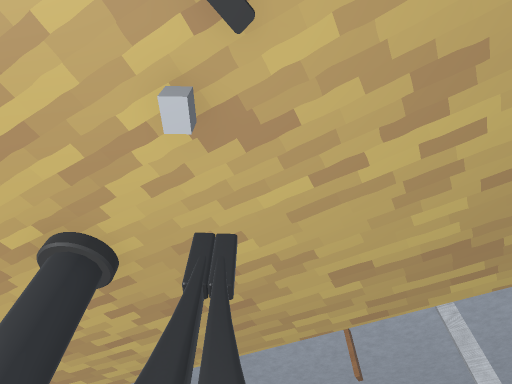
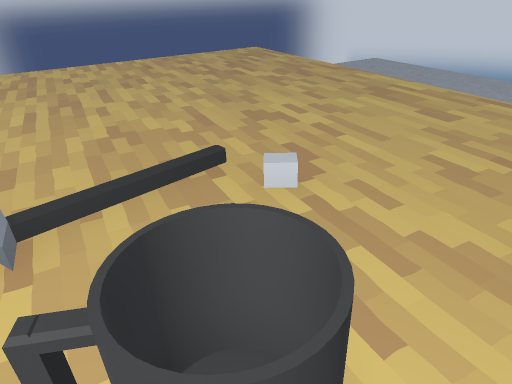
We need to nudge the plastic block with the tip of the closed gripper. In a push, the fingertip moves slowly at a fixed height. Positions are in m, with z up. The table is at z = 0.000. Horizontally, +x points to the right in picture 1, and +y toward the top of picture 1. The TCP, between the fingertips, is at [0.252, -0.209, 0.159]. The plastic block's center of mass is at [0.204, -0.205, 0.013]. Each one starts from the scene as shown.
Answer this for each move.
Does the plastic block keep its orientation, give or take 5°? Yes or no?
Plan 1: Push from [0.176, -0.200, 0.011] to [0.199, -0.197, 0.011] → No
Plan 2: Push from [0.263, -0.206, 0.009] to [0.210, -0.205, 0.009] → Yes
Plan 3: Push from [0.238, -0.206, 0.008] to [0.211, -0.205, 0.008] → Yes
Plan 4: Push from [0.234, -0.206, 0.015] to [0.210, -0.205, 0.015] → Yes
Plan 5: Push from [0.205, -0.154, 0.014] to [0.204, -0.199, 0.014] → Yes
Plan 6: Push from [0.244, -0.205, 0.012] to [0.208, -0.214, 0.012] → No
